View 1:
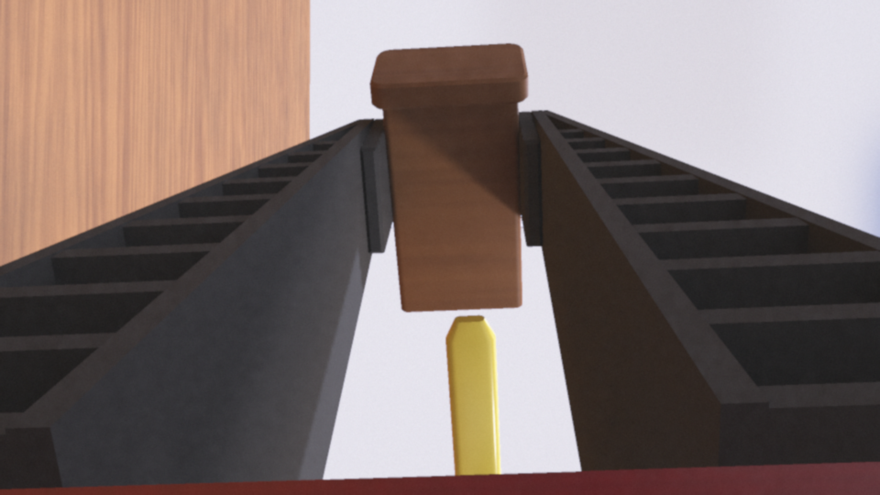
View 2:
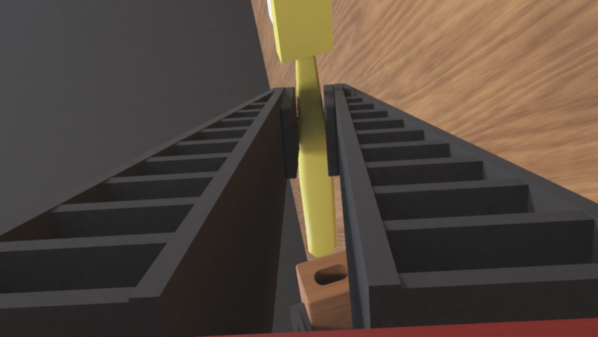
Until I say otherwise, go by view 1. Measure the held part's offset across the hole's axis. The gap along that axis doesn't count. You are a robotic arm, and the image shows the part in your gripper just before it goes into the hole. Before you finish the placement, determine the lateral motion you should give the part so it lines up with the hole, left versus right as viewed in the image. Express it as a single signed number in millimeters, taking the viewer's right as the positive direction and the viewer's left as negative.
-1.0 mm
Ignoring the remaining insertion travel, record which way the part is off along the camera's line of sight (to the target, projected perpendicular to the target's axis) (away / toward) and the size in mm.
Away, 3.7 mm
